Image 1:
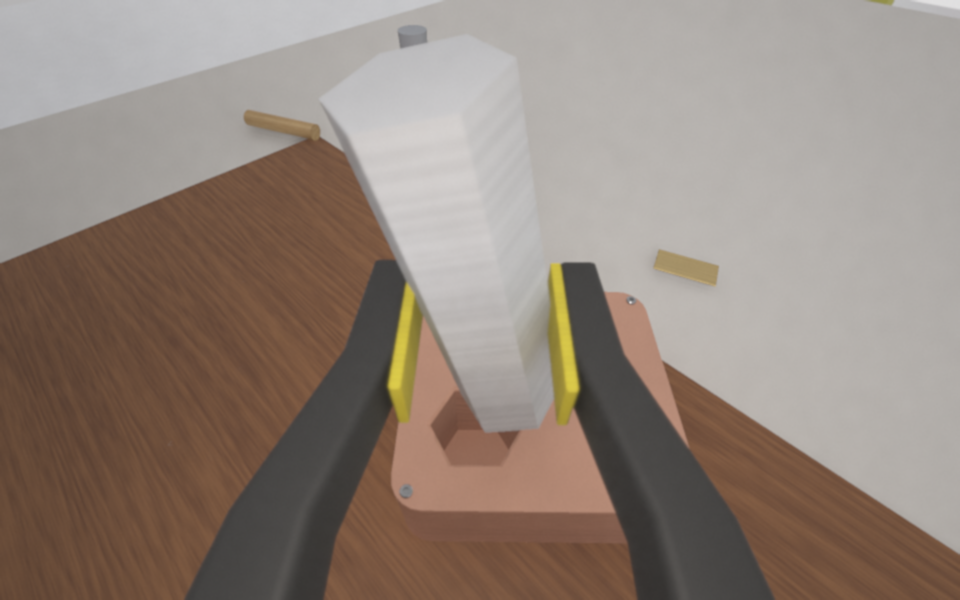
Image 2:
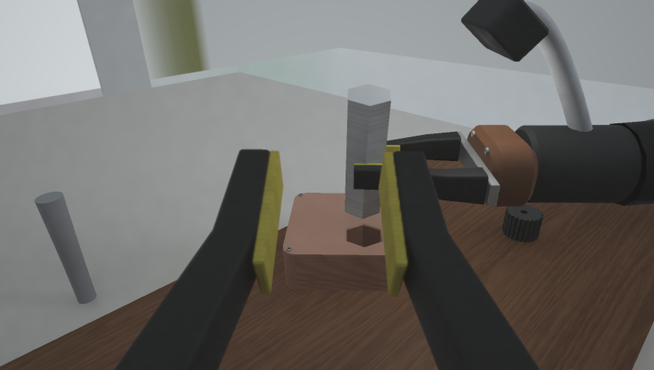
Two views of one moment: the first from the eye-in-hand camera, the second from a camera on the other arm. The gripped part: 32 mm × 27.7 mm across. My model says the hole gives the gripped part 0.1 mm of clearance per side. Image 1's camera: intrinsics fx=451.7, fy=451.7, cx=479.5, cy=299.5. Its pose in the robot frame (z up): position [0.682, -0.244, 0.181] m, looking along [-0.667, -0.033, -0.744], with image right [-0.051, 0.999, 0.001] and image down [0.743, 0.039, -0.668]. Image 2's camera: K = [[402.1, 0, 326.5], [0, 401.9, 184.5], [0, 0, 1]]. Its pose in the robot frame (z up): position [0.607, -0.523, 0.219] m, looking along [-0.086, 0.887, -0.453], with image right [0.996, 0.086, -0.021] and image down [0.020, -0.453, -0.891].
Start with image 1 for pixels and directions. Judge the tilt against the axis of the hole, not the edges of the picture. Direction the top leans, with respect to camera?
Toward the camera.
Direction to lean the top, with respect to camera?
Away from the camera.
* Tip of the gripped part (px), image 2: [361, 205]
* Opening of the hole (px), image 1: [476, 424]
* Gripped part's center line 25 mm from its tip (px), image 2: [363, 181]
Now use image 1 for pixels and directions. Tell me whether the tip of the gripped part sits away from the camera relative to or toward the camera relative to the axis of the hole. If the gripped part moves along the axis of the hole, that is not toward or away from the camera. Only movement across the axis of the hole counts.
Away
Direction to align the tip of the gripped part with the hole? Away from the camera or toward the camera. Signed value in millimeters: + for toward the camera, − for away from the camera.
2.2
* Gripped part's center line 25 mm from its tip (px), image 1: [496, 344]
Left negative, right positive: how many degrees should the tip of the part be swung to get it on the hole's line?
-12°
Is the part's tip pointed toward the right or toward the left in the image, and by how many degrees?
Toward the right, 12°
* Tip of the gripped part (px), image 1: [510, 389]
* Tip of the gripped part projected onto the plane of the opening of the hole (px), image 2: [361, 227]
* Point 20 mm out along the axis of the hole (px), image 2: [364, 213]
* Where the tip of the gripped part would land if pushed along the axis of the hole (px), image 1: [507, 420]
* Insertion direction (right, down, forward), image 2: [0.02, 0.89, 0.45]
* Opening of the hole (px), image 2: [363, 234]
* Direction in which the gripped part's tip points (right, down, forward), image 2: [0.01, 0.78, 0.63]
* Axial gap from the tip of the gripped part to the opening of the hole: 20.9 mm
